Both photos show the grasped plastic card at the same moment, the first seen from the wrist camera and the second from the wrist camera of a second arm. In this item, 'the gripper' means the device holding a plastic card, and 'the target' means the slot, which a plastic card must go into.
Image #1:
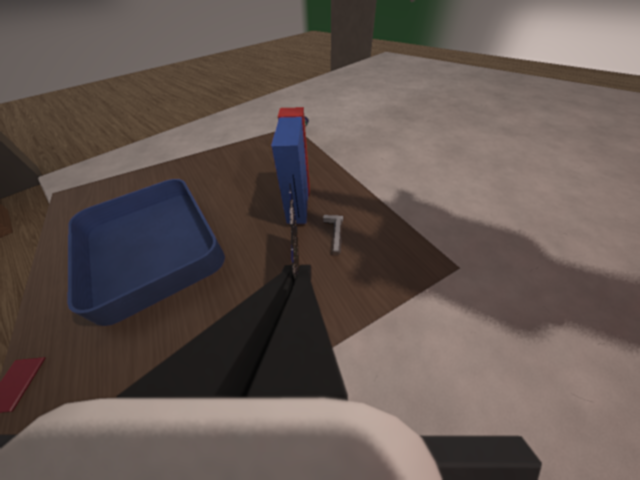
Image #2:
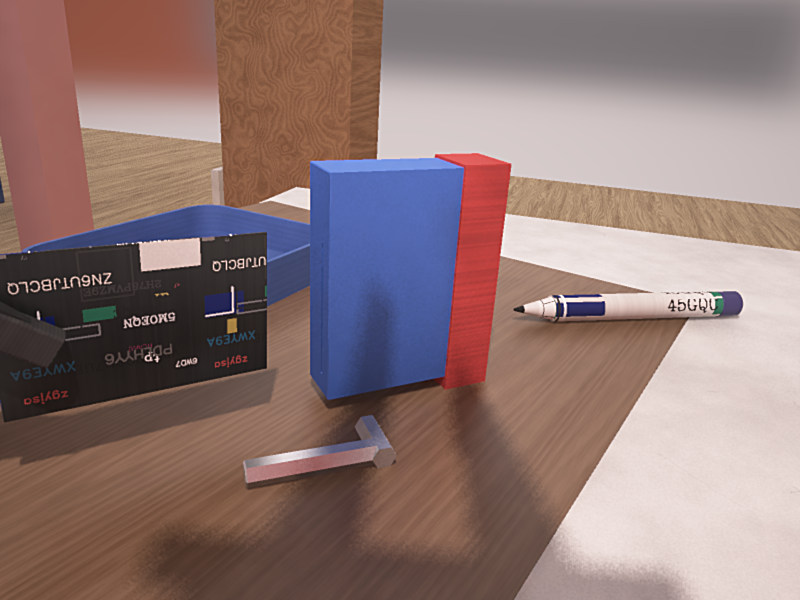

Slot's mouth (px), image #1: (296, 198)
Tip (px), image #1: (293, 207)
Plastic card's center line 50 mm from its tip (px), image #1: (295, 249)
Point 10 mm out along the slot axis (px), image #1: (295, 204)
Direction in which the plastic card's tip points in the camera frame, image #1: [-0.10, -0.73, 0.67]
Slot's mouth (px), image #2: (321, 310)
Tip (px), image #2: (266, 302)
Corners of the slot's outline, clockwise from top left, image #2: (321, 245), (323, 246), (322, 371), (320, 370)
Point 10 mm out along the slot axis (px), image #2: (296, 314)
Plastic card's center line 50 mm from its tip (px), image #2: (120, 324)
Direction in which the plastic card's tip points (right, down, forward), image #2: [0.84, -0.14, 0.53]
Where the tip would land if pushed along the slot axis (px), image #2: (321, 295)
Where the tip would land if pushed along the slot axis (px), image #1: (295, 193)
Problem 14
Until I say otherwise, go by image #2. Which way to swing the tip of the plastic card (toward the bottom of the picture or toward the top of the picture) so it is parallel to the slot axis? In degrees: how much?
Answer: Down, 1°
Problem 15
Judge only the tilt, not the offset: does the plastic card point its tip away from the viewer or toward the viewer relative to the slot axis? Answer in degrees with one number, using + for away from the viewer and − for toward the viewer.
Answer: 6
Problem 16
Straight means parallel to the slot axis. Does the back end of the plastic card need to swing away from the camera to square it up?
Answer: Yes
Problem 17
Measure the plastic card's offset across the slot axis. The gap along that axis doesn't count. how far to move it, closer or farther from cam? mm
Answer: farther, 2.3 mm
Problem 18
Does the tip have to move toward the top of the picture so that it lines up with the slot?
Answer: No
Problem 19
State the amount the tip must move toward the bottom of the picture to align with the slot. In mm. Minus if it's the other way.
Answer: 5.7
